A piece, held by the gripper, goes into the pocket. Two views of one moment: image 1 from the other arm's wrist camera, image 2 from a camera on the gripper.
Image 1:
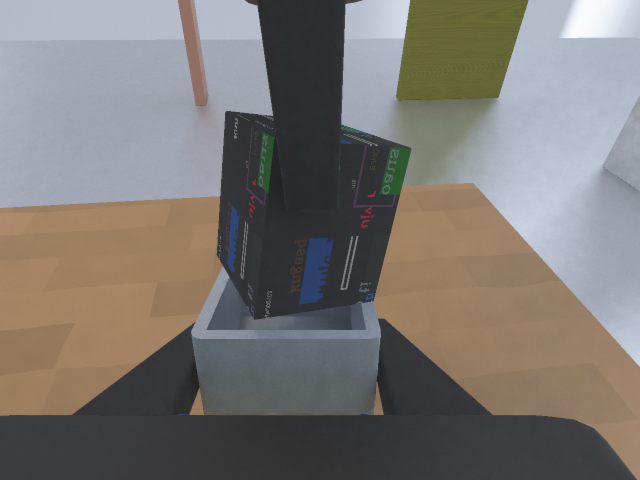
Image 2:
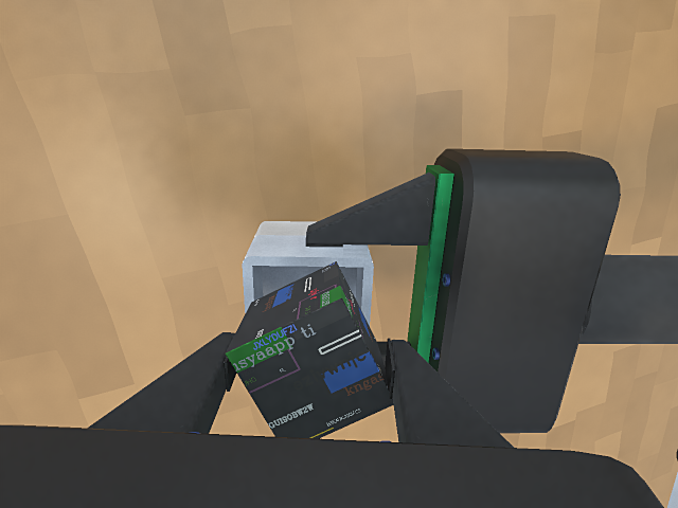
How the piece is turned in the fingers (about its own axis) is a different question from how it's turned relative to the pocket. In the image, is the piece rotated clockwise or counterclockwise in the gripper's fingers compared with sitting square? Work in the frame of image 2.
counterclockwise

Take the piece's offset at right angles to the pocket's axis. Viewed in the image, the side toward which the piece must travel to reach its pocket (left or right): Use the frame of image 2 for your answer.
Left

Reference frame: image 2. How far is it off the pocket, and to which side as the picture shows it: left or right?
2.8 mm to the right

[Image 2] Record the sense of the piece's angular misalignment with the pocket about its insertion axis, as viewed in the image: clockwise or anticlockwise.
anticlockwise

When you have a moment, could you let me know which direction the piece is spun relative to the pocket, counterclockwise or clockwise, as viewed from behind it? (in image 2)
Counterclockwise

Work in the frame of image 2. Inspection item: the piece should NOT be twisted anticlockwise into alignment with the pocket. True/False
True

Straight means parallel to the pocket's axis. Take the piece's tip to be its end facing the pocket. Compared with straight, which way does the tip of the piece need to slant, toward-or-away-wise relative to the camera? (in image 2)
Toward the camera

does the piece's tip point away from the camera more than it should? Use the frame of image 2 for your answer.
yes
